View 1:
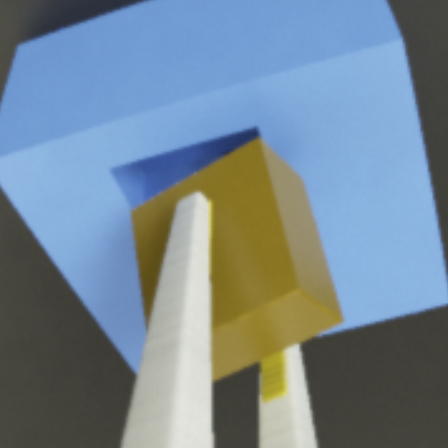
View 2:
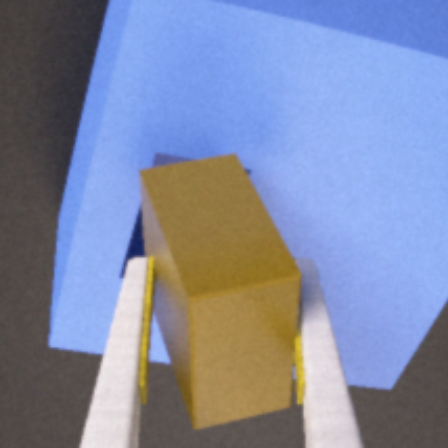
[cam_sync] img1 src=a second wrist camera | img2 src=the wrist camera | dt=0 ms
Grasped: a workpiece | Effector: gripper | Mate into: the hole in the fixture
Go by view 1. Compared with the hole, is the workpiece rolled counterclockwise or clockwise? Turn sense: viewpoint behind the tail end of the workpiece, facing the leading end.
Counterclockwise
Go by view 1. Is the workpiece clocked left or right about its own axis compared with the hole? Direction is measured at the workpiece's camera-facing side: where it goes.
Left
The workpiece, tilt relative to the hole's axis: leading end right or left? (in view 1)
Left
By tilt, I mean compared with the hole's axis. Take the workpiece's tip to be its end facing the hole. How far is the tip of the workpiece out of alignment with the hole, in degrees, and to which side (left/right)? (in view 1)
7 degrees, left
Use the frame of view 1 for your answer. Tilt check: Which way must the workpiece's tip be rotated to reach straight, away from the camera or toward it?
The tip must be rotated 9° away from the camera.
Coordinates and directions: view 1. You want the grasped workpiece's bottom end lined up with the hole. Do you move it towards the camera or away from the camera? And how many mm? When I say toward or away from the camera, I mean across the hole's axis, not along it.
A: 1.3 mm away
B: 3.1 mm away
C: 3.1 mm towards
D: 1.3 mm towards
A
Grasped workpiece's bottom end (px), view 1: (216, 192)
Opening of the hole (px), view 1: (196, 179)
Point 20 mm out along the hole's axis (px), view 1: (198, 250)
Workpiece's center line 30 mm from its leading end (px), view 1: (244, 321)
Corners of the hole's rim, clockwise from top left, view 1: (108, 168), (257, 126), (281, 190), (142, 227)
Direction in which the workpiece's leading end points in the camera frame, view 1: [-0.18, -0.81, 0.56]
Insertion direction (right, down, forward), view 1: [-0.05, -0.71, 0.70]
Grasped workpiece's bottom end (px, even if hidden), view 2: (189, 228)
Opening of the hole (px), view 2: (182, 226)
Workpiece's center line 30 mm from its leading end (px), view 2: (237, 340)
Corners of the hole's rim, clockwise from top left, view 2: (155, 152), (251, 170), (205, 290), (119, 277)
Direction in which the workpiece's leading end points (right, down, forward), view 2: [-0.29, -0.62, 0.73]
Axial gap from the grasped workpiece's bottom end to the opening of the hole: 5.5 mm
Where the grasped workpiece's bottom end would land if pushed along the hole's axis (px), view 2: (187, 209)
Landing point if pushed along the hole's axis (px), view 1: (215, 174)
